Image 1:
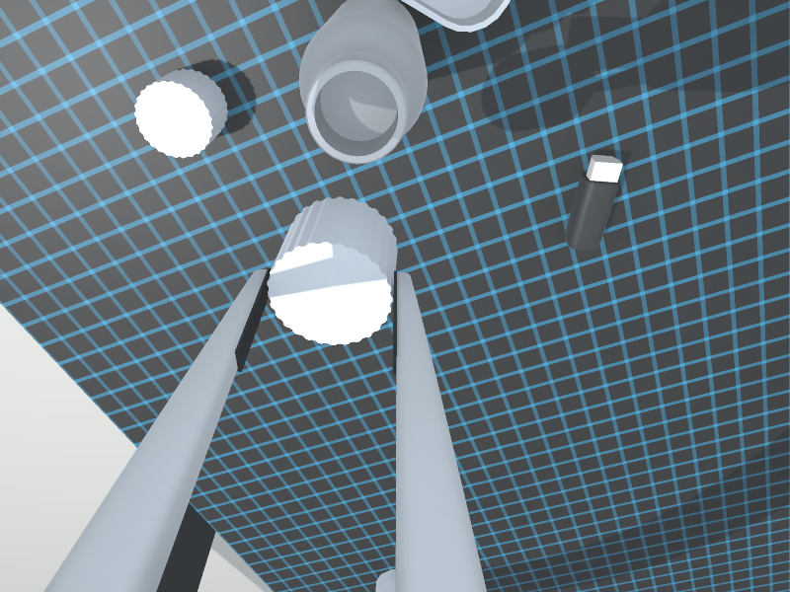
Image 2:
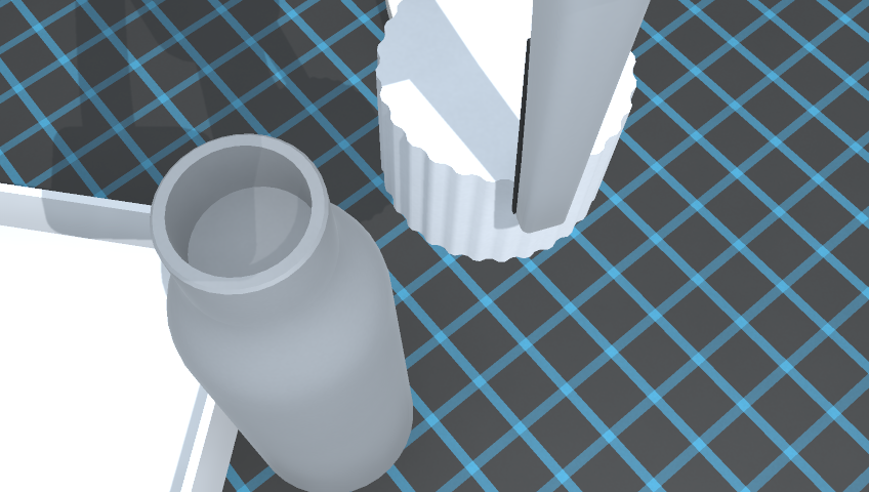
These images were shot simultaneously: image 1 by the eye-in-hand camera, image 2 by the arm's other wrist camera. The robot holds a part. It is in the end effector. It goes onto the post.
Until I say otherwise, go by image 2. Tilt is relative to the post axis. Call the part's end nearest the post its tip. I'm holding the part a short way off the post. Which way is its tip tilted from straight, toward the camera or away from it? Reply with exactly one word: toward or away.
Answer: away

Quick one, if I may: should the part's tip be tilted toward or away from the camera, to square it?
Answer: Toward

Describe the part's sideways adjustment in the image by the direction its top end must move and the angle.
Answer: Left, 2.5°

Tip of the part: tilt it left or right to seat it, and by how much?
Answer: Right by 2.5°
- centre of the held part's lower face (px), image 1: (342, 247)
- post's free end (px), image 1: (356, 115)
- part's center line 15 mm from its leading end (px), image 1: (336, 271)
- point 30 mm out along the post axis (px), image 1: (348, 147)
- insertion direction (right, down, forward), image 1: [0.00, -0.54, 0.84]
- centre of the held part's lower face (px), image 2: (491, 160)
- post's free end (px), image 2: (238, 209)
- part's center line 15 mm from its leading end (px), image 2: (498, 114)
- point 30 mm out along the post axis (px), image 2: (193, 113)
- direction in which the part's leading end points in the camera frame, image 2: [-0.02, 0.38, 0.92]
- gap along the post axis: 2.6 mm
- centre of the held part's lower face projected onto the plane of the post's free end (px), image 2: (490, 167)
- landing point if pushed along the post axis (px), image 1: (343, 243)
